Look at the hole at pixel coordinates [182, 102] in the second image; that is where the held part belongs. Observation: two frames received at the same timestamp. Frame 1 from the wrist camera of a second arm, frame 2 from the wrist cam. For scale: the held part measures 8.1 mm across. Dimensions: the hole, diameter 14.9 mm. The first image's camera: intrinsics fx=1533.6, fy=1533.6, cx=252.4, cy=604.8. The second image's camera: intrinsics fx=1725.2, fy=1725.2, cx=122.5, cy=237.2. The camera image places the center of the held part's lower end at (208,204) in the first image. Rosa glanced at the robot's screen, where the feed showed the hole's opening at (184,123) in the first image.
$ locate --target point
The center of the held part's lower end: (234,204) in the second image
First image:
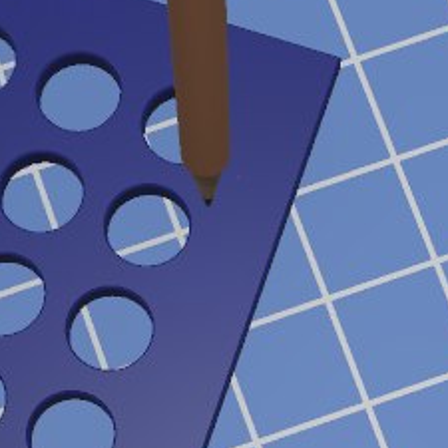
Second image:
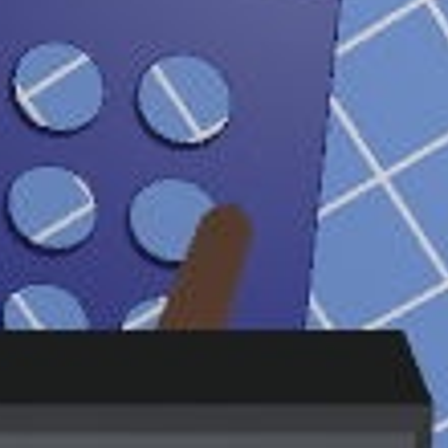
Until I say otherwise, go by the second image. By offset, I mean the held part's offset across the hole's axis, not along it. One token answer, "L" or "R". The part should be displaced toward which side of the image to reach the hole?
L
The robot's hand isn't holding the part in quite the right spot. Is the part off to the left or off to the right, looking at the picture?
It's off to the right.
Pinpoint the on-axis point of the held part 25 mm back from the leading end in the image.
(220,245)
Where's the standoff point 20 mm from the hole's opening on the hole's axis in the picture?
(167,135)
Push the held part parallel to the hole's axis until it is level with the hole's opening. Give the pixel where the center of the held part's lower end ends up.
(236,198)
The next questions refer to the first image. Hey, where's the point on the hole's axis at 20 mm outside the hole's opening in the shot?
(177,66)
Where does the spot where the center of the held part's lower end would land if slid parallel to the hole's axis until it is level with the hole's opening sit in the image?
(209,212)
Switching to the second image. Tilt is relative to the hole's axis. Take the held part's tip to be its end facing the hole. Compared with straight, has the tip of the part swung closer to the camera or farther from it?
farther
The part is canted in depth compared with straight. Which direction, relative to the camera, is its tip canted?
Away from the camera
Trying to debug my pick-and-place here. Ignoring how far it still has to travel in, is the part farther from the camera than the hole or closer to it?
Farther
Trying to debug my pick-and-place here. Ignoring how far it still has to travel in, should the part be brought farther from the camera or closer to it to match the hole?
Closer
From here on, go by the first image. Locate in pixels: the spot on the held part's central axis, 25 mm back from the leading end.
(204,130)
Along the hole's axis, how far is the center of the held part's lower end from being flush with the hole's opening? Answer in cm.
0.3 cm
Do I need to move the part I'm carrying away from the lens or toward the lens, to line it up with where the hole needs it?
I need to move it away from the lens.
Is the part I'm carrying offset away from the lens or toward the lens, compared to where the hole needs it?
It's offset toward the lens.
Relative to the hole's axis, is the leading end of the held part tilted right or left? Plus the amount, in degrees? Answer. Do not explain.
1.1° left
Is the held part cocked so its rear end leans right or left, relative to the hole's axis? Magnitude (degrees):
1.1° right
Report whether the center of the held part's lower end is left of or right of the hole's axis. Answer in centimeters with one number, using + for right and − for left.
+0.3
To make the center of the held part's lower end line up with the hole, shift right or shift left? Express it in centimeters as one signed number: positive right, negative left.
-0.3
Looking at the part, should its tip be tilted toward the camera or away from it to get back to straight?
away
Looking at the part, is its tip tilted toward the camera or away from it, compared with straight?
toward
